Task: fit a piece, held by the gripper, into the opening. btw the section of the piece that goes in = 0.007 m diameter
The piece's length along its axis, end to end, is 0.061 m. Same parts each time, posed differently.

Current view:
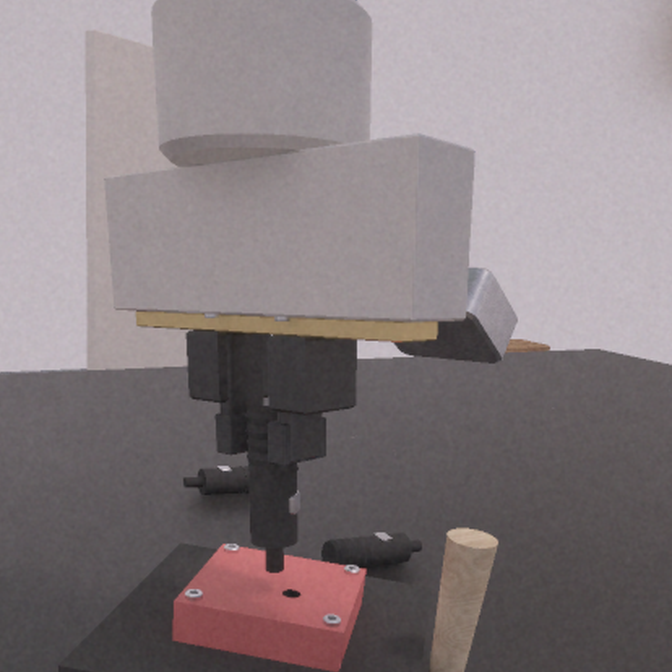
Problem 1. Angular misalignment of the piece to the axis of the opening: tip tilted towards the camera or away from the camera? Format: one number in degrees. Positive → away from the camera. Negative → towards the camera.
-5
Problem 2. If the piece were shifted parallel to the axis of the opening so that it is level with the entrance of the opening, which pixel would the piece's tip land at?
(272, 590)
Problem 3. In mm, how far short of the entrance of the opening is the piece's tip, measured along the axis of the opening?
8.8 mm

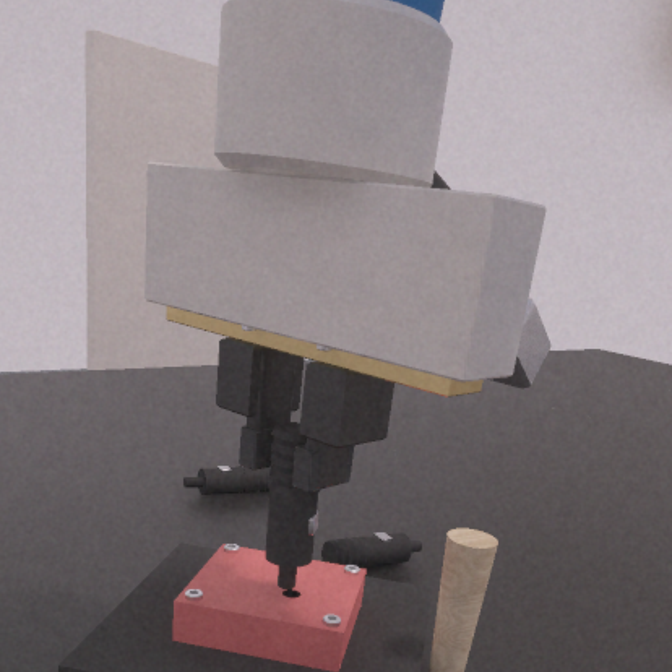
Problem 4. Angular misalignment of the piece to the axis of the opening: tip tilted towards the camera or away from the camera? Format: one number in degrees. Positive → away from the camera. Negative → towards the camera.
0
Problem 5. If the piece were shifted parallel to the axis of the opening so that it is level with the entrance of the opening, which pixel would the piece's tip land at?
(285, 595)
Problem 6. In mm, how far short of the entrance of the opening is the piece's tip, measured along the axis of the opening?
4.4 mm

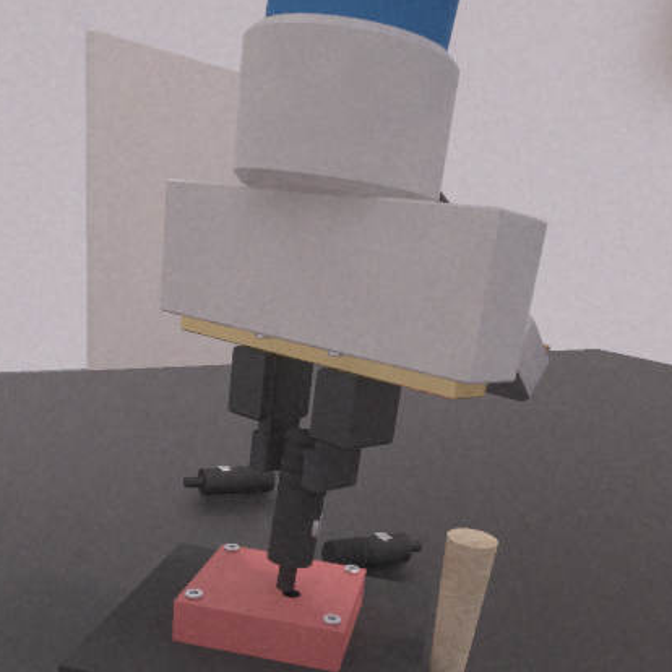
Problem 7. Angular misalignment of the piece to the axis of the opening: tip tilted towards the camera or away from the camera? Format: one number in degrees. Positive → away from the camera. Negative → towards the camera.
-6
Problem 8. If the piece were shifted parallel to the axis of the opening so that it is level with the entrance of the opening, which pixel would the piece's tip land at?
(284, 590)
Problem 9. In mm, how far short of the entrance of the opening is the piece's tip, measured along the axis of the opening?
0.9 mm

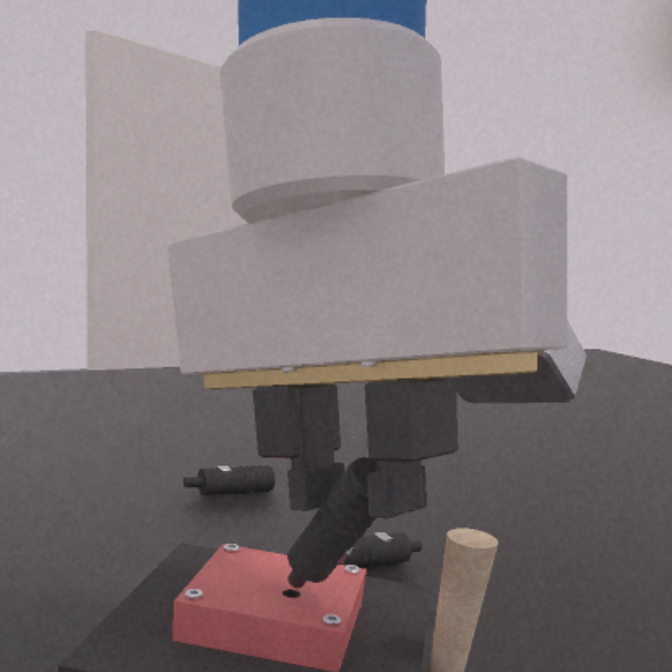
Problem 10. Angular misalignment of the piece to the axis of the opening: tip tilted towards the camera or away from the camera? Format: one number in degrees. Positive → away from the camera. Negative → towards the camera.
23
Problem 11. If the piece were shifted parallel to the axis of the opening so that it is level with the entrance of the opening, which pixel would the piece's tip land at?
(294, 592)
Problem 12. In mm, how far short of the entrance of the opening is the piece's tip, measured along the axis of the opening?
4.9 mm

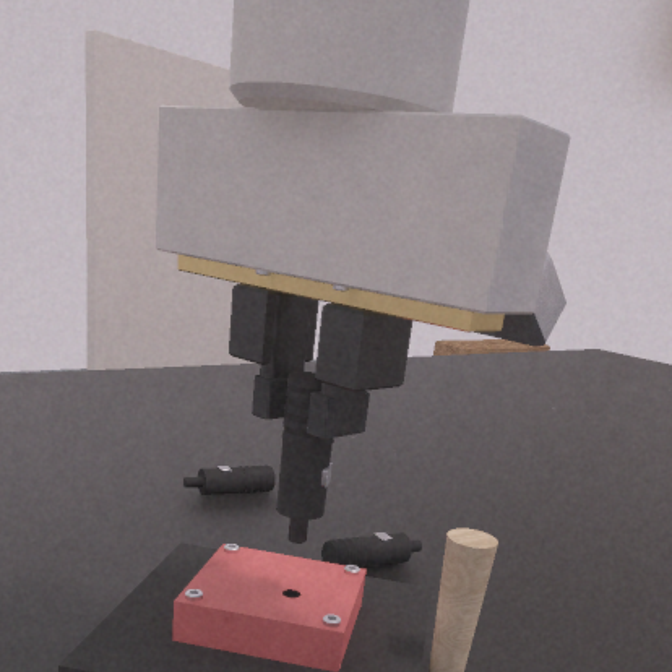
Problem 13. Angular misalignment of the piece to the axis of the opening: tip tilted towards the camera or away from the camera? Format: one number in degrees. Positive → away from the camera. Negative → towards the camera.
0
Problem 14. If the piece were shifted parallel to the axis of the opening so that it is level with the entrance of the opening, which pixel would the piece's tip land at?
(291, 593)
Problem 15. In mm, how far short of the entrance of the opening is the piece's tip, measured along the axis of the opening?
22.5 mm

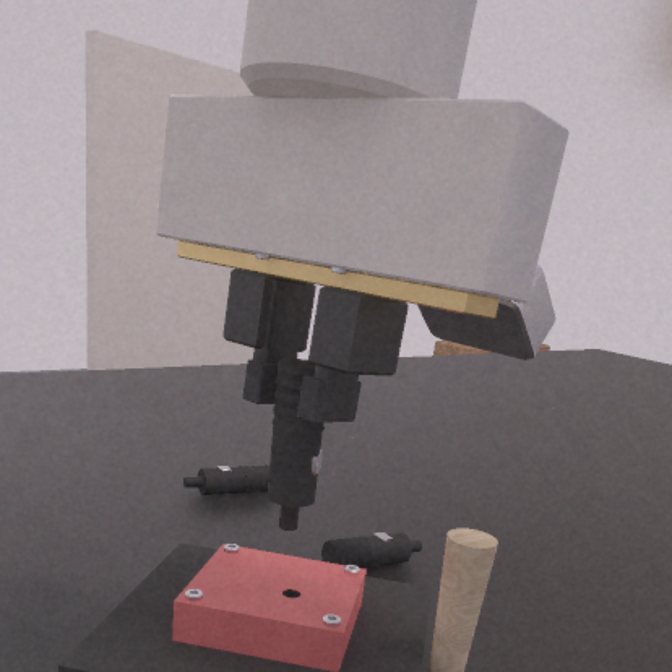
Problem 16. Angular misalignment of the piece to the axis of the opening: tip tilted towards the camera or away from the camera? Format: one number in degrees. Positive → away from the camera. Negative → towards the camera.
0
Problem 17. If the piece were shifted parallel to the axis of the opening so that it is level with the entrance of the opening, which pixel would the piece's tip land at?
(281, 590)
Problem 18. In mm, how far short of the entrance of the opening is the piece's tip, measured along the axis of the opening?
26.2 mm

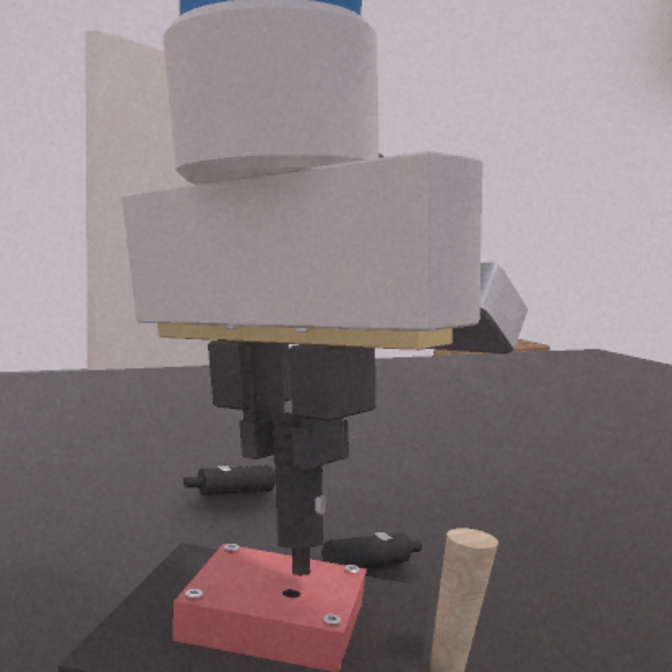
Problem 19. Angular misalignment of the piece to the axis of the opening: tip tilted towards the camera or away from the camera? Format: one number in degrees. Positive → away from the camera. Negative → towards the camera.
-14
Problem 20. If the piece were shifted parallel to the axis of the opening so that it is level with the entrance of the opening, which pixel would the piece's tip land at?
(299, 590)
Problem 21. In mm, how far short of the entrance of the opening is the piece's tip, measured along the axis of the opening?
7.1 mm

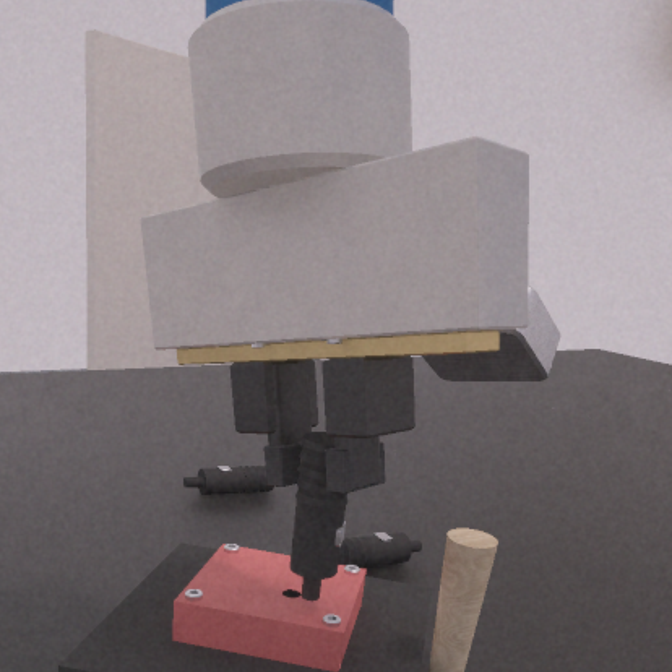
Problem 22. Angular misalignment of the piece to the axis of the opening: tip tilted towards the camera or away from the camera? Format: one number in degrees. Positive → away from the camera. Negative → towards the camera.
0
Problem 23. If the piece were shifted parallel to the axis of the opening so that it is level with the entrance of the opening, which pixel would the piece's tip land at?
(309, 605)
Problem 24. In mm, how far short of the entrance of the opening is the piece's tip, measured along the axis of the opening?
3.7 mm
